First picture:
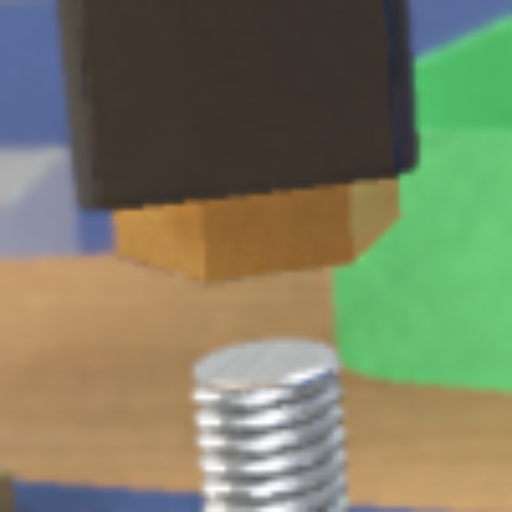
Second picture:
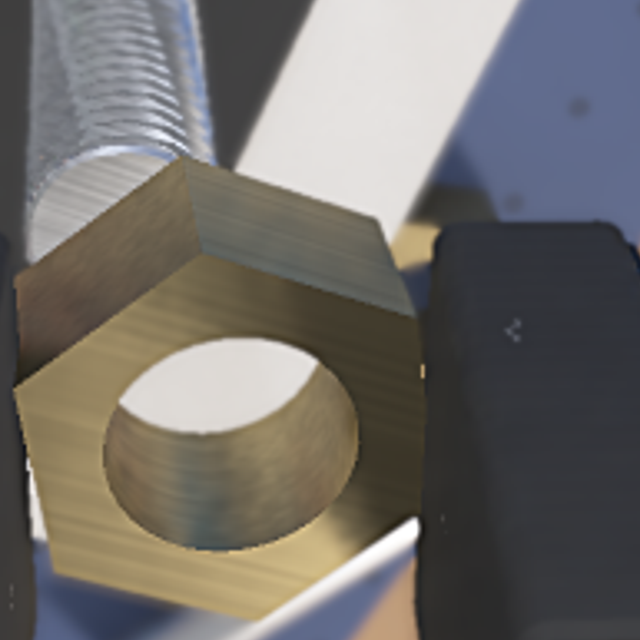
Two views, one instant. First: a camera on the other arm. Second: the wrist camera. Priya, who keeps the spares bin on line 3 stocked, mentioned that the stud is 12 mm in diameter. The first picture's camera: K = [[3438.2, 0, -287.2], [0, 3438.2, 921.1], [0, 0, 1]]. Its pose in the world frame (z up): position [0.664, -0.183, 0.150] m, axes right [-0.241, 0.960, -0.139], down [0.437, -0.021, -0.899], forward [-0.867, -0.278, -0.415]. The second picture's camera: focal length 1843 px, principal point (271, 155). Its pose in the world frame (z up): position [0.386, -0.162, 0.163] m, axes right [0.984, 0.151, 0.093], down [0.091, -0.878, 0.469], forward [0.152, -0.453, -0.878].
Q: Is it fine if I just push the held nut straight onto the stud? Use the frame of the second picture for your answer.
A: Not yet. Swing the held nut's tail end 3° left, pivoting on its leading end. Shift the held nut 4.2 mm left. Then slide it straight on.
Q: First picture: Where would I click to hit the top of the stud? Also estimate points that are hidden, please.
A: (265, 360)
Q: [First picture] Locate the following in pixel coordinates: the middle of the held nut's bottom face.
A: (258, 240)
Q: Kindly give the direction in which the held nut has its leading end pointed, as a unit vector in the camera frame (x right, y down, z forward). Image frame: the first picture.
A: [0.13, 0.88, 0.46]
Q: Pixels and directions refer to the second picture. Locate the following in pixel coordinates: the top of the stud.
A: (124, 235)
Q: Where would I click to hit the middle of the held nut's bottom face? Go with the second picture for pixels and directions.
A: (209, 335)
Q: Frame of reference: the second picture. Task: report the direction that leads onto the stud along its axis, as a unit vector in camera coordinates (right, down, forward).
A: [-0.09, -0.47, 0.88]
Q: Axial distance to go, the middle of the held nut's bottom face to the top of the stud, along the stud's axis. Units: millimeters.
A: 10.9 mm
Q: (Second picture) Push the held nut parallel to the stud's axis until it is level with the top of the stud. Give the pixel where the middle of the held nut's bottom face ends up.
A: (197, 231)
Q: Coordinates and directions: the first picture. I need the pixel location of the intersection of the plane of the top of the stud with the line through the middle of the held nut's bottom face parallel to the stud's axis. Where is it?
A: (268, 375)
